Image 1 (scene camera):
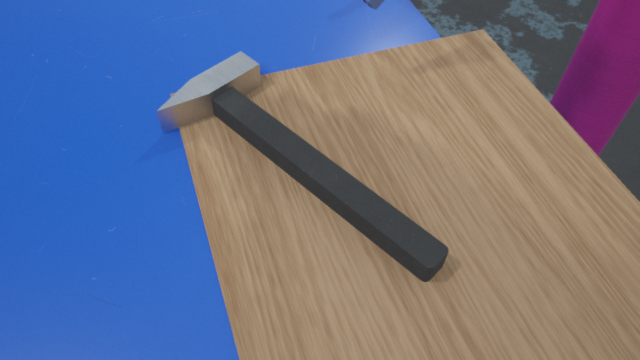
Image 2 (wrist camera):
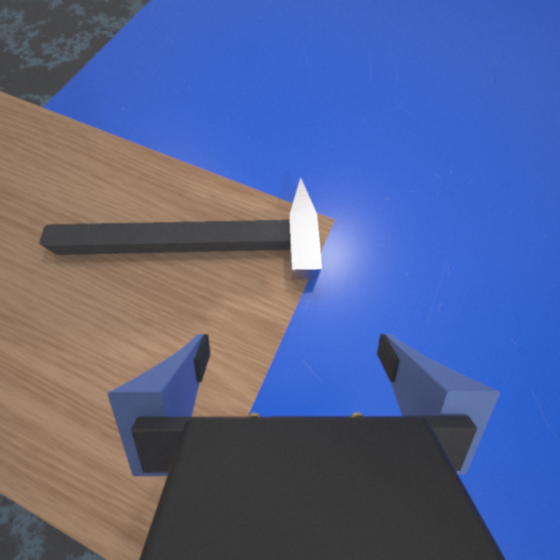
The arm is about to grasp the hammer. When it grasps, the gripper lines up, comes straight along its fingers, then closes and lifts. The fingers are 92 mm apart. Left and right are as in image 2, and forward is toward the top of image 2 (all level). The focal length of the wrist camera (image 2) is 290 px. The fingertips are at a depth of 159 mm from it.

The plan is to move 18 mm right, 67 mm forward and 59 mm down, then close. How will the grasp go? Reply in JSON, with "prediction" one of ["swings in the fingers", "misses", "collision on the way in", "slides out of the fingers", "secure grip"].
{"prediction": "secure grip"}

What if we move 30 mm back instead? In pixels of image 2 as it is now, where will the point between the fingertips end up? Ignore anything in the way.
(295, 403)

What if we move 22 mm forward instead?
(293, 305)

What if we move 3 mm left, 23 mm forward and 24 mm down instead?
(286, 313)

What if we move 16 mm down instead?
(292, 348)
